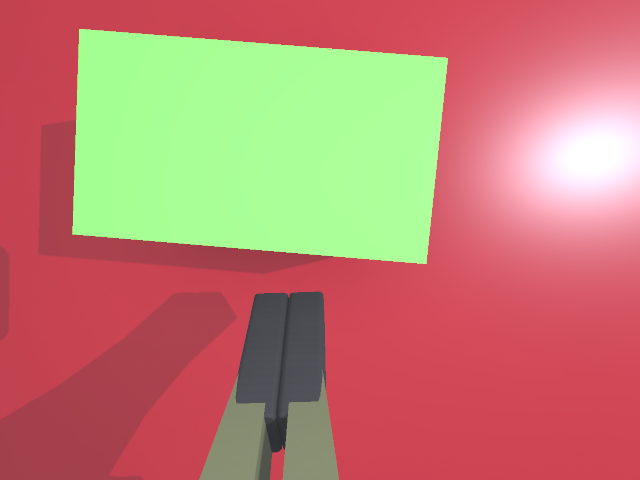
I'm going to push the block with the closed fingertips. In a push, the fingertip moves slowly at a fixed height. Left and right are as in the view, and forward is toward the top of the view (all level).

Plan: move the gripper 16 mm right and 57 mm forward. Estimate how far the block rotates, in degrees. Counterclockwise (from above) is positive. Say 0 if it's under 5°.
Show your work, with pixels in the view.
The push goes from [290, 310] to [350, 90].
In the view, it goes mostly up.
The center of mass is at [272, 164]. Projected to the push's height, it's at [264, 157].
The push's line passes right of the center of mass.
Pushing up, right of the center of mass, turns it counterclockwise.
Answer: 47

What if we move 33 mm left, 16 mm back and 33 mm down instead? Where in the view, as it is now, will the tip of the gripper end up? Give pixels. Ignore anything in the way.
[209, 330]
